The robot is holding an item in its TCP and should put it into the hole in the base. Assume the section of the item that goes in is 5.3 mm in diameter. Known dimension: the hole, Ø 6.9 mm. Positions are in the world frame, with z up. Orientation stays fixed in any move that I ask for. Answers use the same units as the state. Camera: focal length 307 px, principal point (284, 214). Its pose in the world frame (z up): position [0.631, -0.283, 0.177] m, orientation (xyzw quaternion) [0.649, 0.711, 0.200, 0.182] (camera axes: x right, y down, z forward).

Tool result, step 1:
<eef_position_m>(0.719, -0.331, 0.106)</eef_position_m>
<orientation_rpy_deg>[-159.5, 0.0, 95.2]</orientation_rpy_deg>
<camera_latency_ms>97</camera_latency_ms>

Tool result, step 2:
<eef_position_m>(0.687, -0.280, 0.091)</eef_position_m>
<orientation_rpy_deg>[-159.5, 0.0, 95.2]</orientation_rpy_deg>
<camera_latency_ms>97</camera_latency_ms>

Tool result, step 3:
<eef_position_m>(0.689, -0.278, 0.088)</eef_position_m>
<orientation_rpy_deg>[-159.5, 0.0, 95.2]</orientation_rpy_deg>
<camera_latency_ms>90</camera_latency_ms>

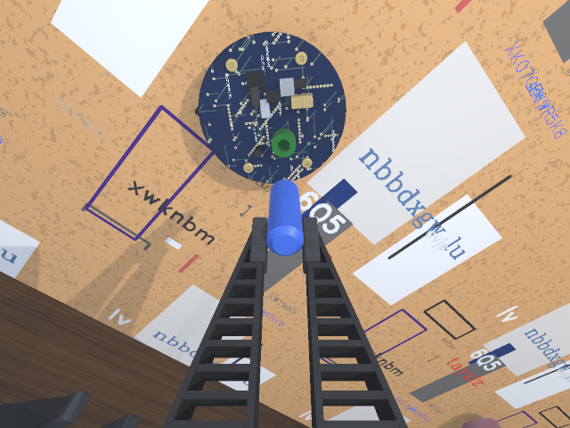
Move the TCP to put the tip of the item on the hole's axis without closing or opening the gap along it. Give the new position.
(0.686, -0.279, 0.088)
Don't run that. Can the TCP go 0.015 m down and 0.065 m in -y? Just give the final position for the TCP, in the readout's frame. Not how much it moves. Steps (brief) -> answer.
Now at (0.689, -0.278, 0.088)
Move by (0.000, -0.065, -0.015)
x: 0.689 + 0.000 = 0.689
y: -0.278 - 0.065 = -0.343
z: 0.088 - 0.015 = 0.073
So: (0.689, -0.343, 0.073)
